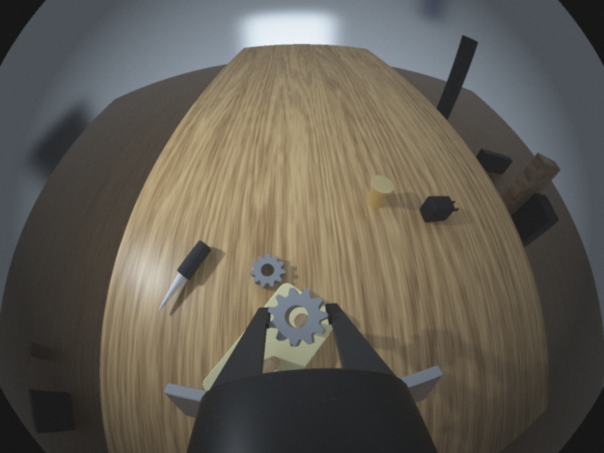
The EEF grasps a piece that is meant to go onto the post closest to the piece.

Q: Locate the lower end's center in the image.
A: [299, 318]
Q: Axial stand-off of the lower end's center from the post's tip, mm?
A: Hard to tell when looking along the axis: roughly 14 to 31 mm. A side view would settle it.
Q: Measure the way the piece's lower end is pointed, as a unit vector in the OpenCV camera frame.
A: [0.21, 0.48, 0.85]
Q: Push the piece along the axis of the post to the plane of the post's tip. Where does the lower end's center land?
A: [300, 321]
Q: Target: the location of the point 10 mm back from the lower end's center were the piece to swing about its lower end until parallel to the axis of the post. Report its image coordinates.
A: [299, 316]
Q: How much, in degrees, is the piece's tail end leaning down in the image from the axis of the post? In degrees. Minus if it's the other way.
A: 2
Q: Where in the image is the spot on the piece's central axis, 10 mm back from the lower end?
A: [296, 316]
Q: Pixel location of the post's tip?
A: [302, 321]
